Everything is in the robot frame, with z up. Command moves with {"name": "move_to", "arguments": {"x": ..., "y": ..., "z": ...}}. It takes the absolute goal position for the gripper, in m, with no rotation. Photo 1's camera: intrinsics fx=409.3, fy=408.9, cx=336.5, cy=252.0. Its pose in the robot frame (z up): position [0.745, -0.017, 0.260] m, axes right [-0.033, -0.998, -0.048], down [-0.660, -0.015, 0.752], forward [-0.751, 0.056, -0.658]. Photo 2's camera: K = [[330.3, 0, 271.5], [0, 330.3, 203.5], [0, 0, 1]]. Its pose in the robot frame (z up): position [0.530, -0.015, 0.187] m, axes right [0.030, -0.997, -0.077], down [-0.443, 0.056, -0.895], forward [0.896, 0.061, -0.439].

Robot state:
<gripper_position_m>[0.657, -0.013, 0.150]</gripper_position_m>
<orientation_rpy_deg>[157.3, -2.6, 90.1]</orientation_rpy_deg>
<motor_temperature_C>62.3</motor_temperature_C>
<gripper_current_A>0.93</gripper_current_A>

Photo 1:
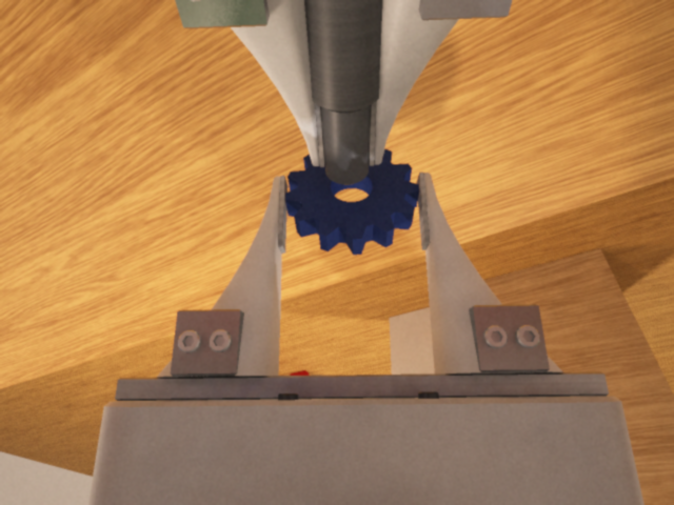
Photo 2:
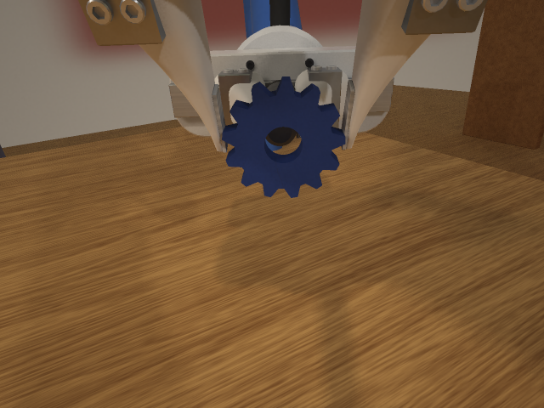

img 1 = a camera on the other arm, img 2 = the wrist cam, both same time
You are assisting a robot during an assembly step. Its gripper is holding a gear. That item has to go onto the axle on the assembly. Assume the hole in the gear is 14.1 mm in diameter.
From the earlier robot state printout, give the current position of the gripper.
[0.657, -0.013, 0.150]
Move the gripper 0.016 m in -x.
{"name": "move_to", "arguments": {"x": 0.641, "y": -0.013, "z": 0.150}}
